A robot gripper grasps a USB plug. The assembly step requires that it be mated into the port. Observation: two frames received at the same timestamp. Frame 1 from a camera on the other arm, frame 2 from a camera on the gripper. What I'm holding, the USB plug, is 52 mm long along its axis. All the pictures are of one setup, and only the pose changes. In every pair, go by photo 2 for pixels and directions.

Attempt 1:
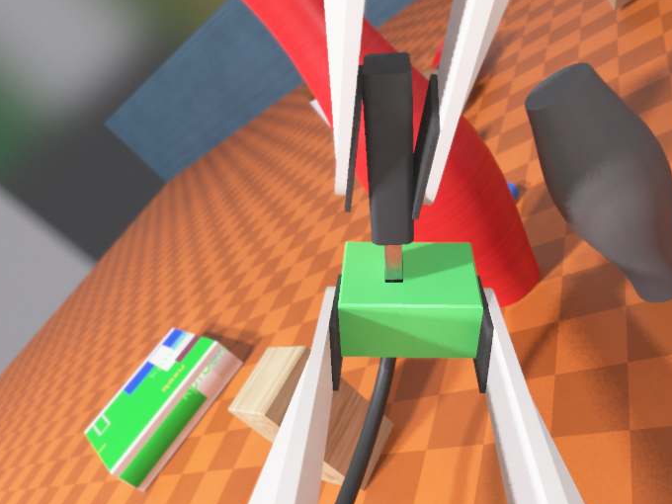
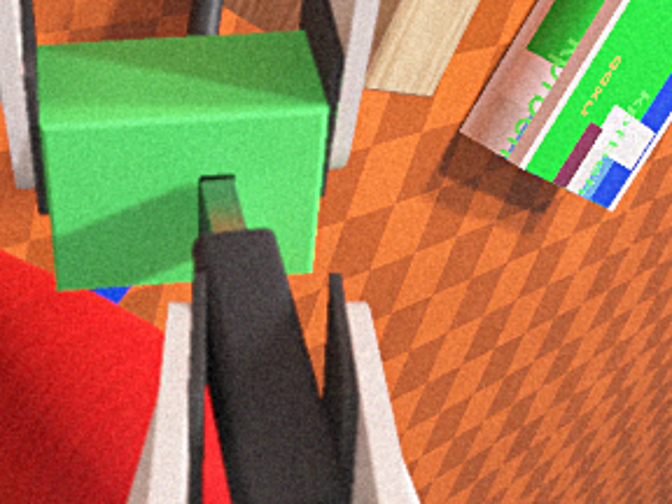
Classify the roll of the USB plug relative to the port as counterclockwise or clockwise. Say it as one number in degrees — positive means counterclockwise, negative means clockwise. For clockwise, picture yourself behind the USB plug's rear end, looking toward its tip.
1.0
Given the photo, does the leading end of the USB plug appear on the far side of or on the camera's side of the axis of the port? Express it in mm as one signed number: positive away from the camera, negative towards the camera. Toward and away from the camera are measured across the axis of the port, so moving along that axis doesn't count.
0.0
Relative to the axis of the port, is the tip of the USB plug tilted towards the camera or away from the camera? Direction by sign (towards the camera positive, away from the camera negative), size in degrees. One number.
2.5
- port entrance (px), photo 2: (216, 211)

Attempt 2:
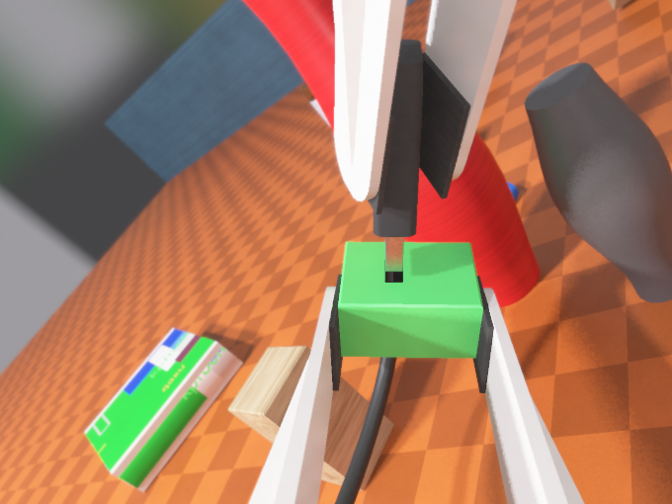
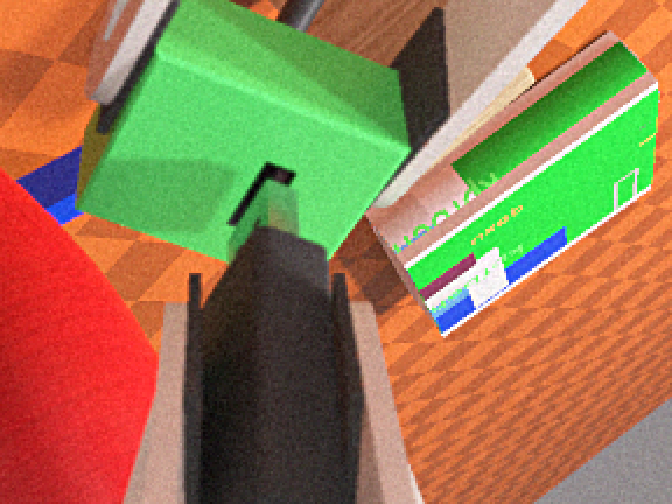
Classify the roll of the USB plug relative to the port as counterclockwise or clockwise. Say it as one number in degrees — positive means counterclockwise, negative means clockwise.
0.0
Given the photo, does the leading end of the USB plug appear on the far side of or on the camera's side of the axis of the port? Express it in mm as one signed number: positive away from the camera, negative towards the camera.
0.0
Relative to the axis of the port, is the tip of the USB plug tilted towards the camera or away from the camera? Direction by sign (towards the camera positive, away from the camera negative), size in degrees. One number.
0.0
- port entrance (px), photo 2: (261, 199)

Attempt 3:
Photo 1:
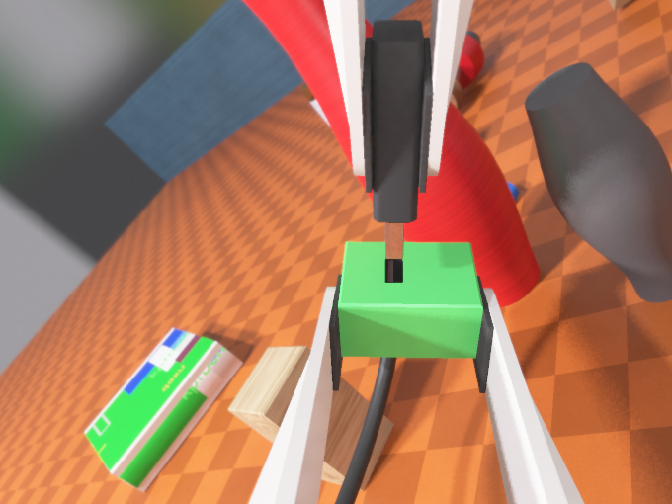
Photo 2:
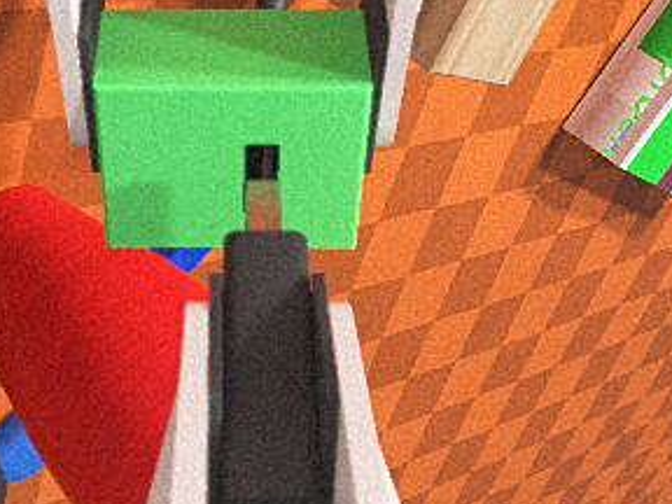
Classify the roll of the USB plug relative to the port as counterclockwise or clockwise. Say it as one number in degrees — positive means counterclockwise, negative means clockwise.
0.0
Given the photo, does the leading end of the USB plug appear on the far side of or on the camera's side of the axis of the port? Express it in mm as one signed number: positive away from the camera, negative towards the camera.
0.0
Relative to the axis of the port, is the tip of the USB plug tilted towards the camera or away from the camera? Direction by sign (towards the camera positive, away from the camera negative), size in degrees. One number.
0.0
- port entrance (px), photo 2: (261, 180)

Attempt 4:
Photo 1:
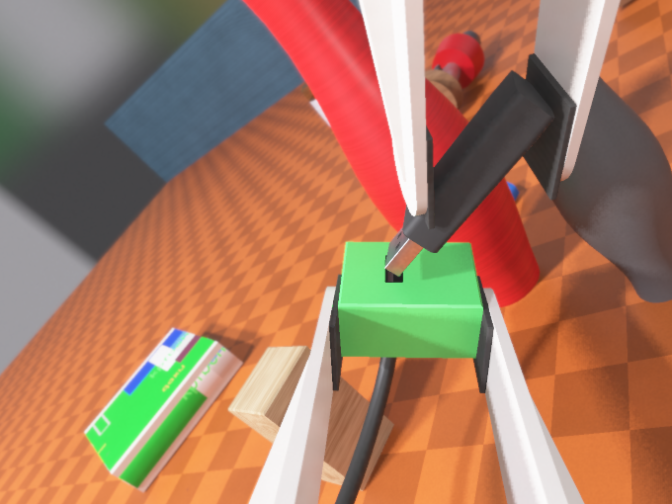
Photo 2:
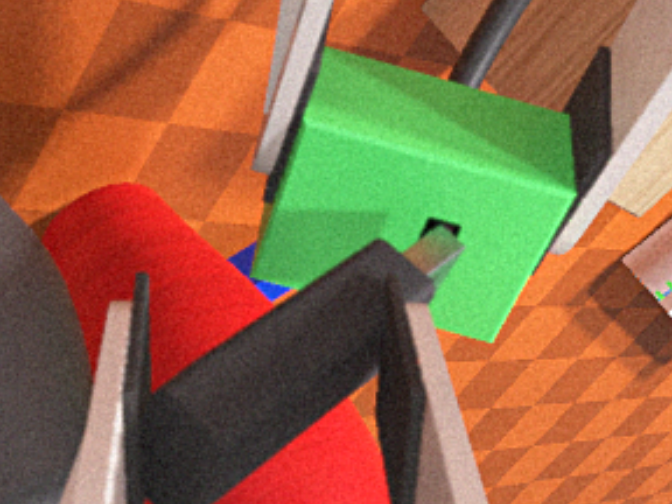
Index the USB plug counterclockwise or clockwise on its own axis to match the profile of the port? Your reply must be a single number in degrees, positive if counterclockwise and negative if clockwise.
6.0
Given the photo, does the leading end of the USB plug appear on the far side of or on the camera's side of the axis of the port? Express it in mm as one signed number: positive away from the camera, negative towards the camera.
-1.5
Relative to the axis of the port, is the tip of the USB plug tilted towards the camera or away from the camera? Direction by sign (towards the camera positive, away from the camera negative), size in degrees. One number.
-12.1
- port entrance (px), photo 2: (429, 254)

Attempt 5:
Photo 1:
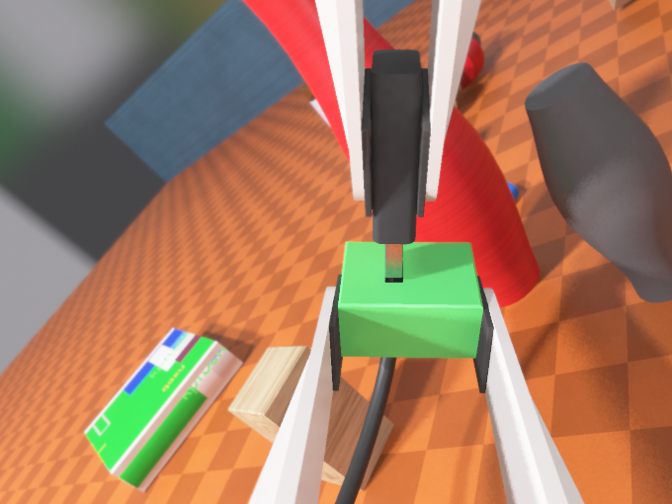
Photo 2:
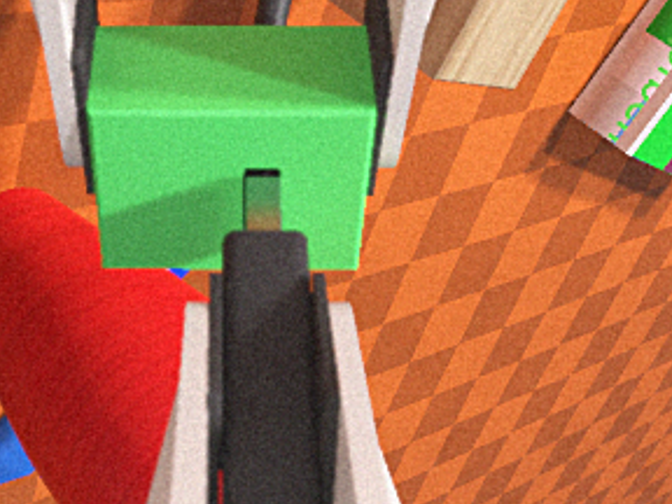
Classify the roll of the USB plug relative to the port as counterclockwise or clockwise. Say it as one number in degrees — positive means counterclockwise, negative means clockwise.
0.0
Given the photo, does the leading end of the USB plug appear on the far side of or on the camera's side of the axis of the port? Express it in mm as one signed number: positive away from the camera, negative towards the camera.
0.1
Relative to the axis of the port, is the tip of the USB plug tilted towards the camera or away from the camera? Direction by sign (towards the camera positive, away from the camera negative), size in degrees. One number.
0.1
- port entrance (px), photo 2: (260, 203)
